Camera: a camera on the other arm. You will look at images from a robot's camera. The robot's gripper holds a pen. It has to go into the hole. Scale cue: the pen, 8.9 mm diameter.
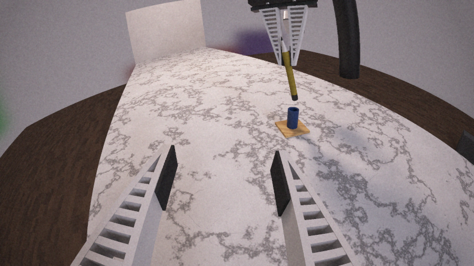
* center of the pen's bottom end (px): (295, 99)
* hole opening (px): (293, 109)
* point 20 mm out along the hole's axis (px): (294, 95)
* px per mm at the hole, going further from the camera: 0.3
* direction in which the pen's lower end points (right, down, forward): [0.30, 0.83, 0.46]
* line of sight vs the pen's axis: 67°
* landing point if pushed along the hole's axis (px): (294, 107)
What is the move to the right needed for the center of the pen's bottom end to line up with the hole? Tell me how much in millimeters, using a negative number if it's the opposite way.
-1.6
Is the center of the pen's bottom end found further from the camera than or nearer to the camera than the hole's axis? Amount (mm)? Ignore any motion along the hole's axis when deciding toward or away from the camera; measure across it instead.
Can't tell exactly from this view: somewhere between 5.0 mm further and 19.0 mm further. I'd look again from closer, or from another side.
